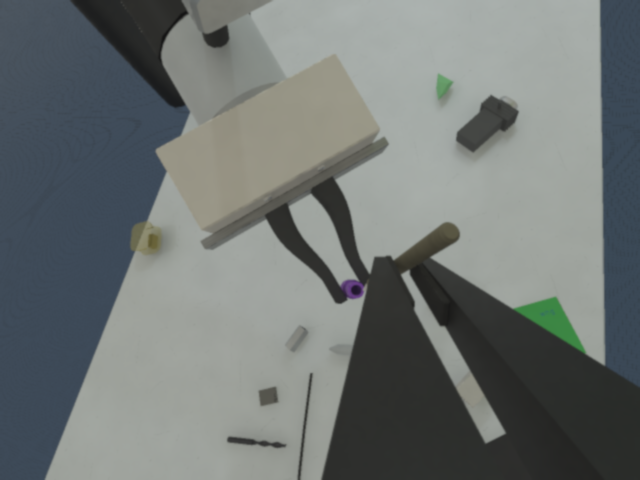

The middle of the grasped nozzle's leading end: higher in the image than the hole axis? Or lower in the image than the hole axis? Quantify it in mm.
0 mm

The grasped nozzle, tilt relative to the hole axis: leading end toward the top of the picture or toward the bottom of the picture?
down

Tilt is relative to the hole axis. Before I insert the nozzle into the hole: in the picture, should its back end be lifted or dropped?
Dropped

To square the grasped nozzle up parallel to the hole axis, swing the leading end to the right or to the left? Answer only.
right

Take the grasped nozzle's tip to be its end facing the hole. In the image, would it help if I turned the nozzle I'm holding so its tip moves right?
Yes

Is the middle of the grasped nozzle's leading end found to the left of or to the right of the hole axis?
right

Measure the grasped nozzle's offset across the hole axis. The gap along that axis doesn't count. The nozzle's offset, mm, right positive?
3 mm
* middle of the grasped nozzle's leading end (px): (363, 290)
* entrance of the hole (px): (356, 290)
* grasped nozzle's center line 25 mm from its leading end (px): (377, 281)
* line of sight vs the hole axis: 6°
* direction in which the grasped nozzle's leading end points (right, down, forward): [-0.13, 0.31, 0.94]

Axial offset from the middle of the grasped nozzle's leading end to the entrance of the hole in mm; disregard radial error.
Hard to tell when looking along the axis: roughly 0 to 20 mm. A look from the side would help.
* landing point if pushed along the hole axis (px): (361, 289)
